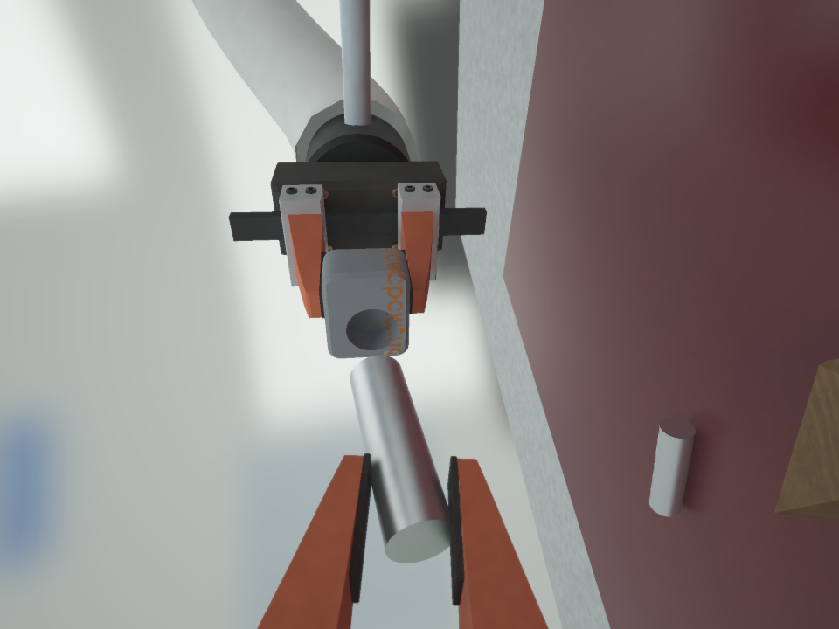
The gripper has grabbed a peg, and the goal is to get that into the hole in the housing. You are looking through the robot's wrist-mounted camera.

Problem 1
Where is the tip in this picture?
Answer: [376, 375]
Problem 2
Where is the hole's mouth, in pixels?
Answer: [372, 330]
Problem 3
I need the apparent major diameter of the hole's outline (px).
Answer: 52
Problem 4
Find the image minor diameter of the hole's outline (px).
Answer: 41
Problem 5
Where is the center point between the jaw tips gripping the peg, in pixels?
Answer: [410, 468]
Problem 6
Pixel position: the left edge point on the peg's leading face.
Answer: [349, 380]
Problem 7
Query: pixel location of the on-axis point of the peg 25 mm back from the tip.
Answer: [392, 436]
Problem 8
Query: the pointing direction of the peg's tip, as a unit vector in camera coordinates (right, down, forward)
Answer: [-0.25, -0.57, 0.78]
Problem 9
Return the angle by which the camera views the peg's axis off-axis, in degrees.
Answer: 44
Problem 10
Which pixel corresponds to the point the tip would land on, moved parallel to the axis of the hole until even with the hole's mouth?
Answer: [372, 324]
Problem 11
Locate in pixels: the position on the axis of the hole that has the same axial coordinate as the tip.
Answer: [376, 381]
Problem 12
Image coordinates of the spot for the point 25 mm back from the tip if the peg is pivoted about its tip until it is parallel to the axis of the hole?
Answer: [380, 438]
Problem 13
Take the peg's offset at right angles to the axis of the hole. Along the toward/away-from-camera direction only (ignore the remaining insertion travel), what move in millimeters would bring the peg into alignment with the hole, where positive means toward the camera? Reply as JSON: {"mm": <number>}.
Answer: {"mm": -2.6}
